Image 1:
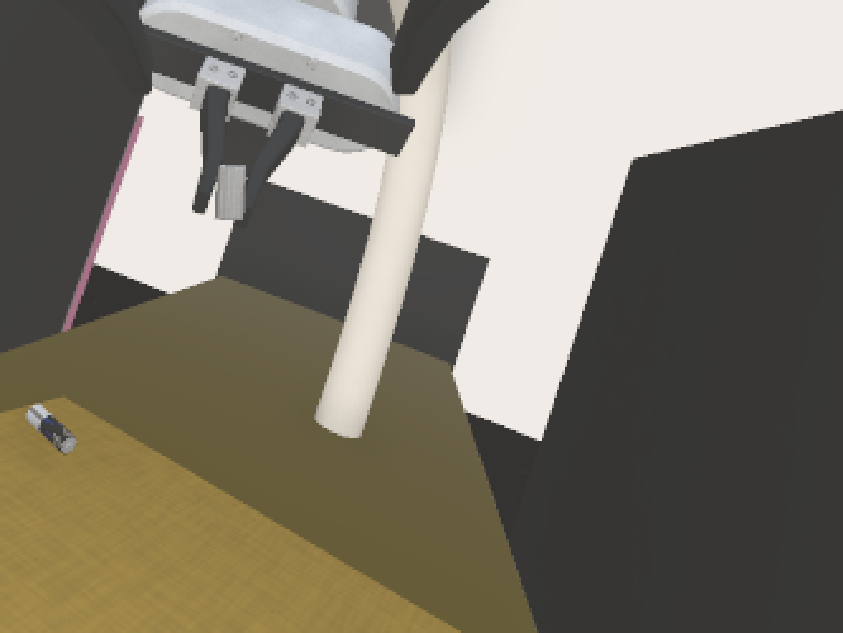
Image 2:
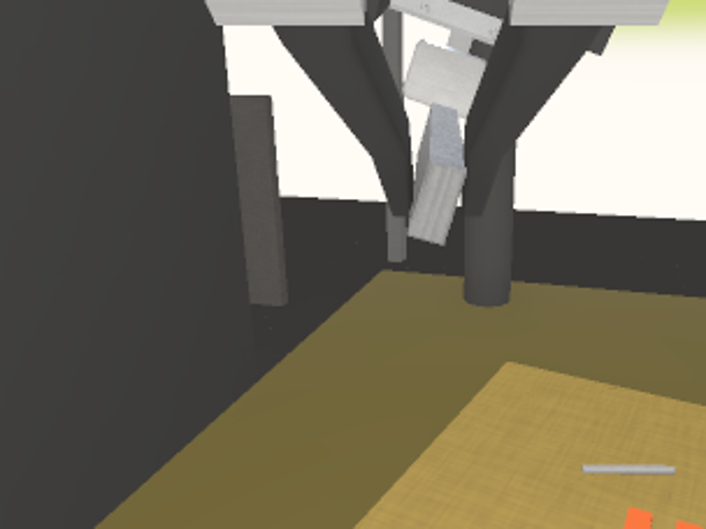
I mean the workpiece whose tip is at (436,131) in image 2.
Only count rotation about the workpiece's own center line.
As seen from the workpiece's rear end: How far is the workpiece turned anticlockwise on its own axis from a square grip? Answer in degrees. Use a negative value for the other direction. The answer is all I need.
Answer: -16
